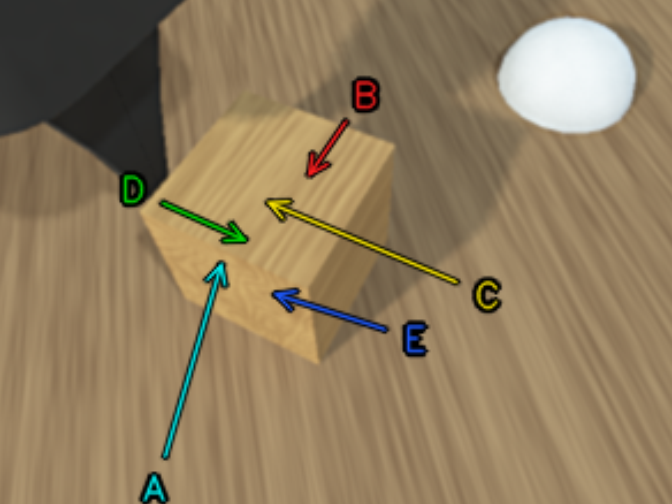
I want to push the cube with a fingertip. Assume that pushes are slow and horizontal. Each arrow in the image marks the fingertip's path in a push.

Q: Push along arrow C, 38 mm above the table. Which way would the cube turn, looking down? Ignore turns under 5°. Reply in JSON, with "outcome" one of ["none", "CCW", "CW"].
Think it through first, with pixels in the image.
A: The push goes from [456, 282] to [269, 202].
In the image, it goes mostly left.
The center of mass is at [281, 227]. Projected to the push's height, it's at [277, 206].
The push's line passes through the center of mass.
Pushing left, through the center of mass, slides it with almost no turn.
Answer: {"outcome": "none"}
